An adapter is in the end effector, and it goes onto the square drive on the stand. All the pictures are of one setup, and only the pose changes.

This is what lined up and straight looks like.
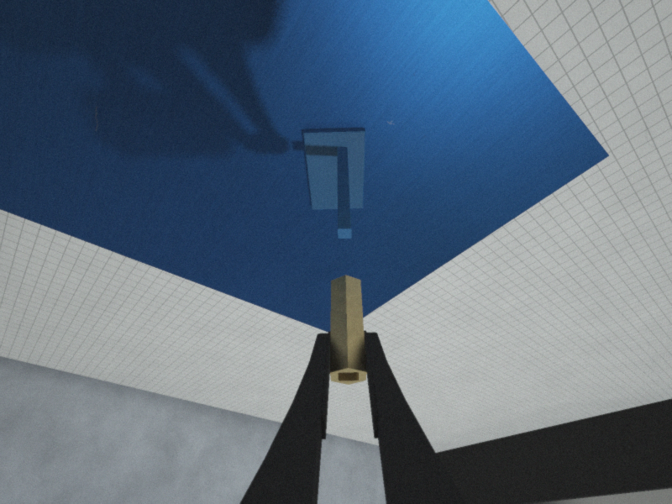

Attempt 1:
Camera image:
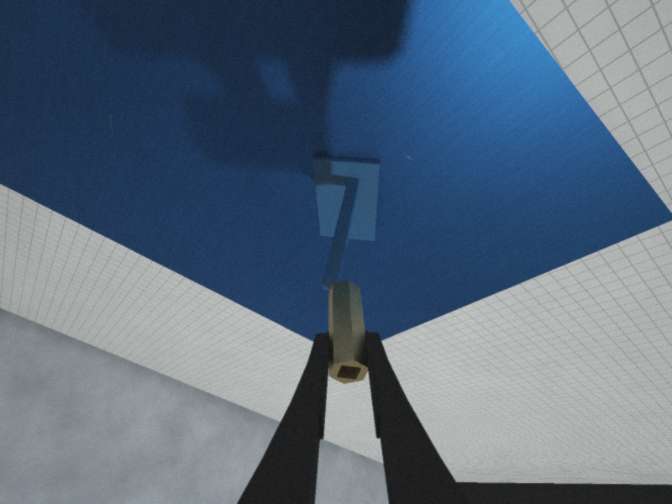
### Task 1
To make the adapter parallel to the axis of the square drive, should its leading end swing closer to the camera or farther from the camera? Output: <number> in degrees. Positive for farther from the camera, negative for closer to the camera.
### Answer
-12
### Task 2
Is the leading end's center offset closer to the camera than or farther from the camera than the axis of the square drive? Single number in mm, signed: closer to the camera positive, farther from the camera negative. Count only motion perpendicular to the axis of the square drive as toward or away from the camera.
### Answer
0.9
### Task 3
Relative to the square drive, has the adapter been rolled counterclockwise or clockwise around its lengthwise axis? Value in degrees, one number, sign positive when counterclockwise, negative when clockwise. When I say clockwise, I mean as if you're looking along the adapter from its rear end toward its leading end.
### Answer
-15
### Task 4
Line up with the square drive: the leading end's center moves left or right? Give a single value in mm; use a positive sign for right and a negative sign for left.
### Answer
-6.3

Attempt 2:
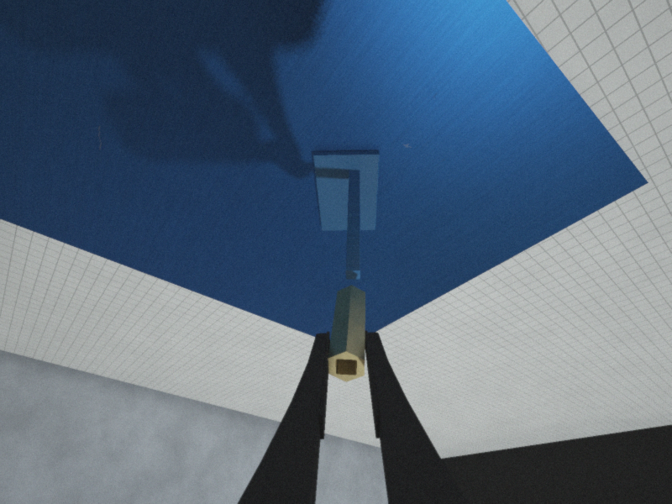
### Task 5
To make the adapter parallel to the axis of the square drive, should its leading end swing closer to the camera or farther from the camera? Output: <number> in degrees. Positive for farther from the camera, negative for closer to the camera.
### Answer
-21
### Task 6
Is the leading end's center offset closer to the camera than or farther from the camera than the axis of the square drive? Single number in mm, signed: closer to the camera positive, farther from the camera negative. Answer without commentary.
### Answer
-3.0
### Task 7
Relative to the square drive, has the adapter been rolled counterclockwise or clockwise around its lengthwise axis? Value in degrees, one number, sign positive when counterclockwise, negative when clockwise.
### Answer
-1
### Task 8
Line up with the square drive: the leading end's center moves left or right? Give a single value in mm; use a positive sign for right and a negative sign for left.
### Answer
0.6
